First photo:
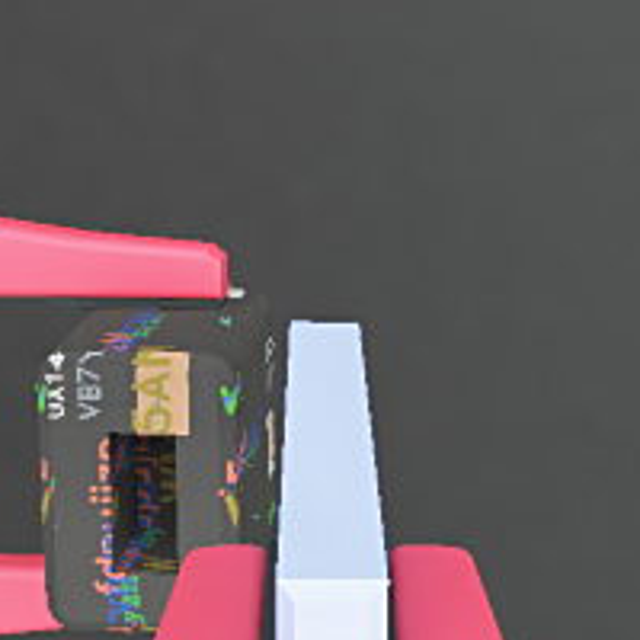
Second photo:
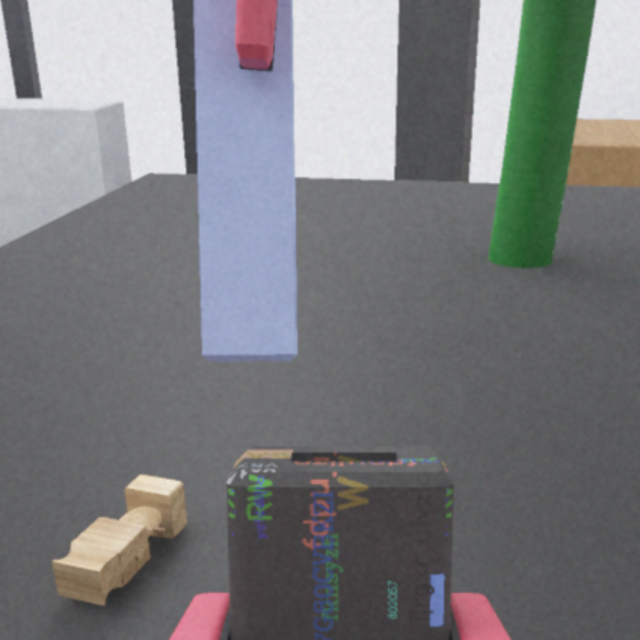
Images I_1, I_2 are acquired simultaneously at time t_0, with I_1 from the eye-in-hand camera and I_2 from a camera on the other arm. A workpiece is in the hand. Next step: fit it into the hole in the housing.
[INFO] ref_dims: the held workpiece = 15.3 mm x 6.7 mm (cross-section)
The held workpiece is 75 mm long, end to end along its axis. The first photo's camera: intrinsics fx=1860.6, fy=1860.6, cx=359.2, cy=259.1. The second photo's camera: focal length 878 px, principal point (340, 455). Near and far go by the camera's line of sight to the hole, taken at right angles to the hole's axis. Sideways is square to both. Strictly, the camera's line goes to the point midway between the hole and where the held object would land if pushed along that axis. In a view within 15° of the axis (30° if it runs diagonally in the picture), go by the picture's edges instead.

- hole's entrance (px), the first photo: (143, 503)
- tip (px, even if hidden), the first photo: (323, 394)
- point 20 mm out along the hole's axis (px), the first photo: (106, 567)
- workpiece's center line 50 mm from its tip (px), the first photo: (328, 564)
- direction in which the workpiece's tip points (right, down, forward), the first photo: [-0.02, -0.18, 0.98]
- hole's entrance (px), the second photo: (344, 457)
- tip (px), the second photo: (250, 361)
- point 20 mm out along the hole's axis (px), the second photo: (344, 321)
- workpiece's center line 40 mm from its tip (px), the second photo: (246, 115)
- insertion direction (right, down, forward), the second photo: [0.00, 0.98, 0.21]
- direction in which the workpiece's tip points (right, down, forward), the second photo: [0.01, 0.99, 0.11]
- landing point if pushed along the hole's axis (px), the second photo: (252, 431)
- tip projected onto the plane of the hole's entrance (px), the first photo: (333, 365)

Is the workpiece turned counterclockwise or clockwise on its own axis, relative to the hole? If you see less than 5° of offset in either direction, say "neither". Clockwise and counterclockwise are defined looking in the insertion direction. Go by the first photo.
neither

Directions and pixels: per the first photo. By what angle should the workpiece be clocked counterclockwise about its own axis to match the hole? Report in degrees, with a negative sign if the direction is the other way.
1

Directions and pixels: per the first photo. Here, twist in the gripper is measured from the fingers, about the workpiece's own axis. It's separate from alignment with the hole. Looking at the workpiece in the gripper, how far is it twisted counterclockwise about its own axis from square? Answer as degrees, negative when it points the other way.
0

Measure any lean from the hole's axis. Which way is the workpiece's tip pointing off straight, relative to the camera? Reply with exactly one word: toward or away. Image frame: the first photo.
away

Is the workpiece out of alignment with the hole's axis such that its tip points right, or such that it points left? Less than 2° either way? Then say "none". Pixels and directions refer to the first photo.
left

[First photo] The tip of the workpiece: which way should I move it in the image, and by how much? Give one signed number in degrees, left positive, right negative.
-5°

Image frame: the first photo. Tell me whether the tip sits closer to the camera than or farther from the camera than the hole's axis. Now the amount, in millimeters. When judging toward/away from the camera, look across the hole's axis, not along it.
closer, 23.2 mm

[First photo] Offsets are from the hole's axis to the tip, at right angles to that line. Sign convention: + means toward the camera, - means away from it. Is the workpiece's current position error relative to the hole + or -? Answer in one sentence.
The error is +.
